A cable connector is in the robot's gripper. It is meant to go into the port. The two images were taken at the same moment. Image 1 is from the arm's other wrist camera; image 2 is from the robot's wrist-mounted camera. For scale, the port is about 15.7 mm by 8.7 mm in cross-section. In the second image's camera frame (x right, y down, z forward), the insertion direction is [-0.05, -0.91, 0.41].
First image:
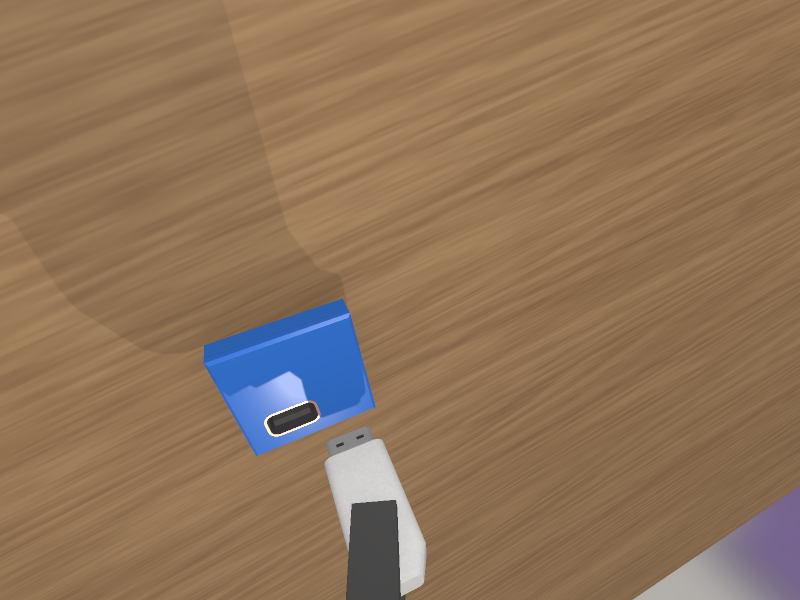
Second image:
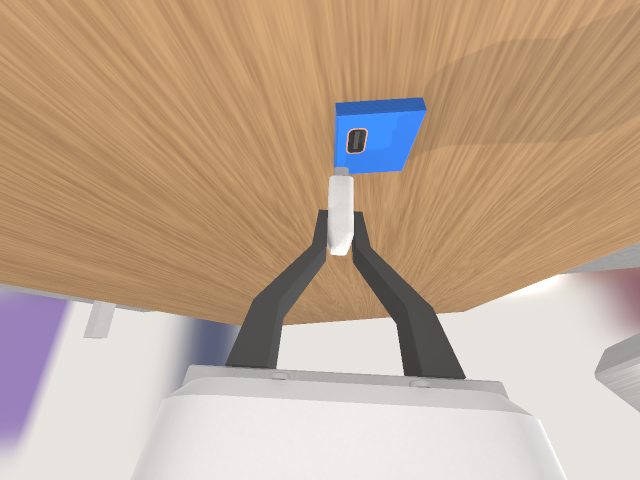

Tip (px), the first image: (349, 439)
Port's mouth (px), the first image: (293, 418)
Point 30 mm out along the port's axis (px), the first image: (310, 498)
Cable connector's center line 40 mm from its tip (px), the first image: (393, 567)
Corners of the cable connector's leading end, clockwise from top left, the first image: (324, 441), (369, 423), (372, 437), (329, 455)
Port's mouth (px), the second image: (356, 141)
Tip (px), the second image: (340, 175)
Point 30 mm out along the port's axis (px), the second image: (363, 189)
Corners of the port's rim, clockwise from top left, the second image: (349, 130), (367, 128), (363, 152), (347, 153)
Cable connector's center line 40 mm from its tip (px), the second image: (339, 241)
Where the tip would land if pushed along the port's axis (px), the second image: (339, 162)
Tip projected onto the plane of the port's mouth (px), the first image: (341, 418)

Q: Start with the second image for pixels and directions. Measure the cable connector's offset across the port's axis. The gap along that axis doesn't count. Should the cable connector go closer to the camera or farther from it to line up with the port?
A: Closer

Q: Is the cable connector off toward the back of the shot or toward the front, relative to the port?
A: Toward the back

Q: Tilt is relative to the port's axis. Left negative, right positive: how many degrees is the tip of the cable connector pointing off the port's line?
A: 6°

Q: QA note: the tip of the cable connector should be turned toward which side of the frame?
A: Left
